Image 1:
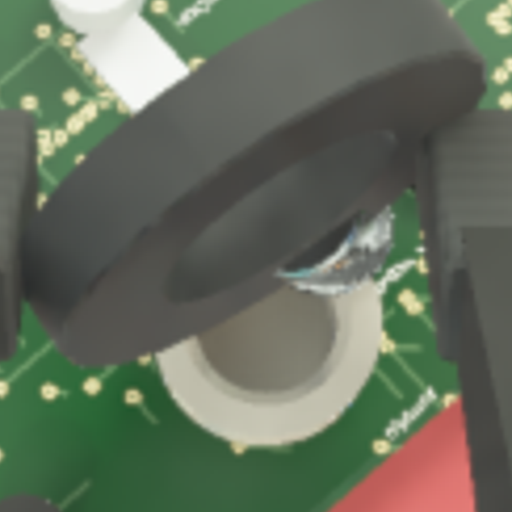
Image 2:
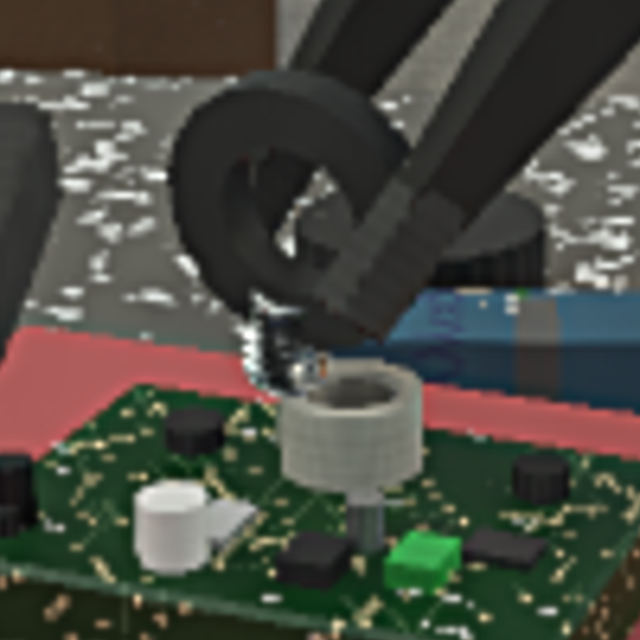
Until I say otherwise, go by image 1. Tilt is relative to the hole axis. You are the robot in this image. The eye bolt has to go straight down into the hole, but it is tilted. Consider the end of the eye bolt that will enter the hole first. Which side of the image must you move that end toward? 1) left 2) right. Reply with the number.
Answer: 1
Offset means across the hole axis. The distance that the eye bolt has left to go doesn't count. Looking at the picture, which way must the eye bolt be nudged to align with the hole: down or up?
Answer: Down
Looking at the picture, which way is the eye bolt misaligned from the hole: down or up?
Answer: Up
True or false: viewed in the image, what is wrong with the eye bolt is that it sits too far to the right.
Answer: True
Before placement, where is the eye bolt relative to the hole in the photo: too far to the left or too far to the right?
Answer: It's too far to the right.
